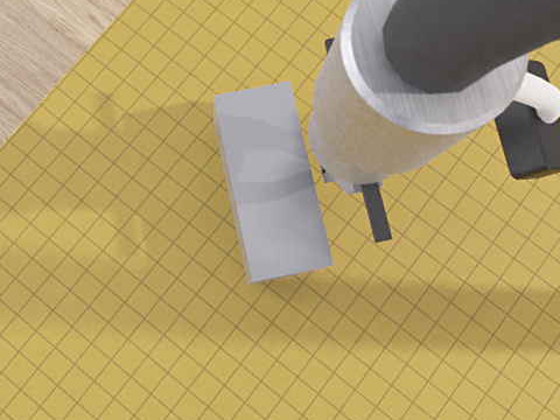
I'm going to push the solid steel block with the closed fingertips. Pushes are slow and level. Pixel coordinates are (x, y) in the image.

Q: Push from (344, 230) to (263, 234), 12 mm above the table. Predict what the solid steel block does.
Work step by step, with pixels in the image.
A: In the image, it goes mostly left.
The center of mass is at (268, 186). Projected to the push's height, it's at (266, 191).
The push's line passes below the center of mass.
Pushing left, below the center of mass, turns it clockwise.
Answer: It slides, and turns clockwise by about 25° (seen from above).
